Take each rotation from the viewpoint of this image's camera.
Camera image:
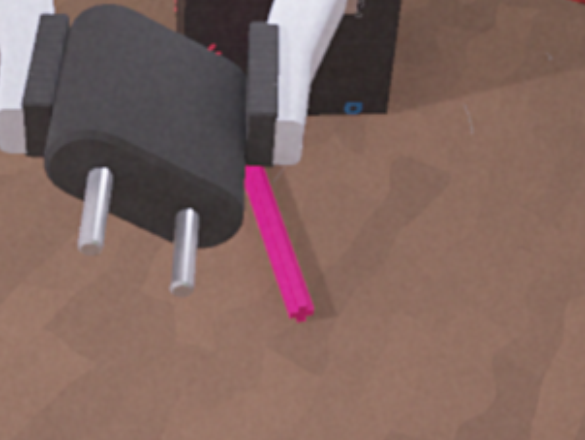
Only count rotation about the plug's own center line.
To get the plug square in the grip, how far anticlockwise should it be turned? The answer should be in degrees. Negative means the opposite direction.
+31

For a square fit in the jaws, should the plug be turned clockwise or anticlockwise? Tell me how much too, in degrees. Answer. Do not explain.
Anticlockwise, 31°
